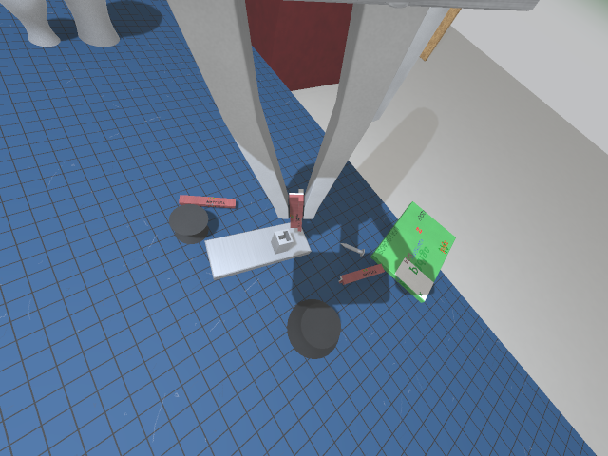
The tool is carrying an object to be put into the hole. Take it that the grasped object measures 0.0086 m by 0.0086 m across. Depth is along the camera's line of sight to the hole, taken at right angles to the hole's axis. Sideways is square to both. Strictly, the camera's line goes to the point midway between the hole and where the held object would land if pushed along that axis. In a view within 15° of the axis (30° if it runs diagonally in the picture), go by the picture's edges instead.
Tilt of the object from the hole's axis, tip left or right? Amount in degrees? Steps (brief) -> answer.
Tip at (295, 226)
30 mm back along its center line: (296, 209)
If it were straight, that would be at (306, 206)
The difference has a component of 8.0 px left
At about 1.47 px/mm, that's 8.0 / 1.47 = 5.4 mm
Its top leans asin(5.4 / 30) = 10° that way, so its tip points right
Answer: right, 10°
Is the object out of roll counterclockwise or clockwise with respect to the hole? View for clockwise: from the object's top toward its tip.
clockwise
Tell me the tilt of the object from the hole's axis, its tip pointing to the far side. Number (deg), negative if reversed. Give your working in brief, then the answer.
Tip at (295, 226)
30 mm back along its center line: (296, 209)
If it were straight, that would be at (306, 206)
The difference has a component of 6.8 px to the near side
At about 1.18 px/mm, that's 6.8 / 1.18 = 5.8 mm
Its top leans asin(5.8 / 30) = 11° that way, so its tip points to the far side
Answer: 11
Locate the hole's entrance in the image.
(284, 236)
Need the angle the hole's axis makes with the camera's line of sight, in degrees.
28°
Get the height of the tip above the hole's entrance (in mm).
20.7 mm
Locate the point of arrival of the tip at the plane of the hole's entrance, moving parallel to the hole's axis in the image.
(289, 237)
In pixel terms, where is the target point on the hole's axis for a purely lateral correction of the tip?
(289, 225)
